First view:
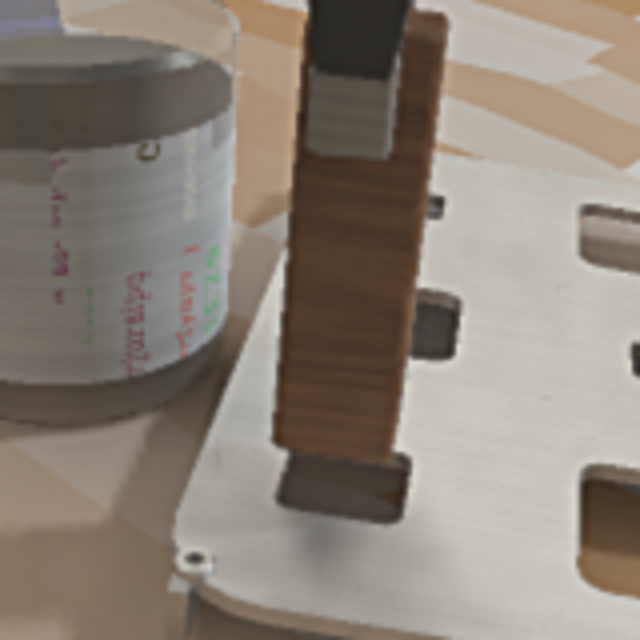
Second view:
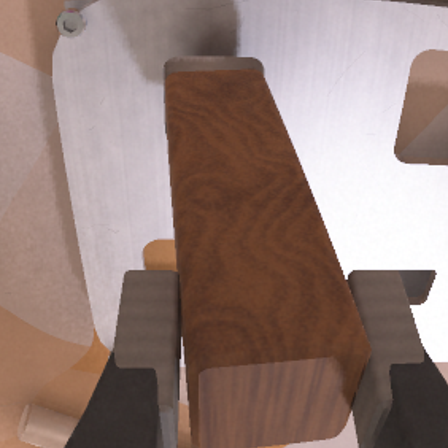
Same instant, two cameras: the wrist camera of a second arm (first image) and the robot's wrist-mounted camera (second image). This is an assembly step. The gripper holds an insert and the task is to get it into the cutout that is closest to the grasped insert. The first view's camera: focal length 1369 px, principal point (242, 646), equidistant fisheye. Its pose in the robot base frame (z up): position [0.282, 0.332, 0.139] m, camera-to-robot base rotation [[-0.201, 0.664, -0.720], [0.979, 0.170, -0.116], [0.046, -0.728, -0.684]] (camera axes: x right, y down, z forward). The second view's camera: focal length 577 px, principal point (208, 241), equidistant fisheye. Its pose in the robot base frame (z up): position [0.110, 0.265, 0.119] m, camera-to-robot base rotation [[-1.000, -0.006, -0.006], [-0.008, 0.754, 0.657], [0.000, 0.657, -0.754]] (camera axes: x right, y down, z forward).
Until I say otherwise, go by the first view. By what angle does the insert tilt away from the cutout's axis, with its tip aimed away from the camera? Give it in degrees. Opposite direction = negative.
-5

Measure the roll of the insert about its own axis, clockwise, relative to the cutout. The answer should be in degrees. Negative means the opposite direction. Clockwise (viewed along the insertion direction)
0

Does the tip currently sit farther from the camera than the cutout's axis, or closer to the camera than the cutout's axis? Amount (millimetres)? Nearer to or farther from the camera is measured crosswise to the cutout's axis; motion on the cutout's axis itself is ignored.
0 mm

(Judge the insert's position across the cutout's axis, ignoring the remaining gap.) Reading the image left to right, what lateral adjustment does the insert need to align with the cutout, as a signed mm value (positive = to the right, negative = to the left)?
+2 mm

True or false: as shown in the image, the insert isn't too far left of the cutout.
False

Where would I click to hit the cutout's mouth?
(345, 479)

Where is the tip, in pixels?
(336, 431)

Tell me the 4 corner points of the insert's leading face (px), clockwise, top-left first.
(292, 400), (395, 415), (384, 466), (274, 449)

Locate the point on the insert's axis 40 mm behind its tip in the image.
(363, 183)

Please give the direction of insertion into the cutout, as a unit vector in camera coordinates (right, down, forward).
[-0.05, 0.73, 0.68]

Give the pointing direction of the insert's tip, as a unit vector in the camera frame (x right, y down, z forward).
[-0.06, 0.79, 0.61]

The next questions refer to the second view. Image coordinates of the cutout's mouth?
(213, 101)

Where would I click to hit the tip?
(214, 112)

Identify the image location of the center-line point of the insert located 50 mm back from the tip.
(256, 308)

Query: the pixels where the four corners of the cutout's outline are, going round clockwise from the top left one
(162, 56), (265, 57), (259, 144), (165, 143)

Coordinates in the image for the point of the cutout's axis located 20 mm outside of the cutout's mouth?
(214, 153)

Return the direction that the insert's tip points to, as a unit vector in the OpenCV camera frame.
[-0.09, -0.65, 0.75]

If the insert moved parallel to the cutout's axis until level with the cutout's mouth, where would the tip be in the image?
(213, 92)

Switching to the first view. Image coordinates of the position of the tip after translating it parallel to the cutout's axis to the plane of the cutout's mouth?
(331, 476)
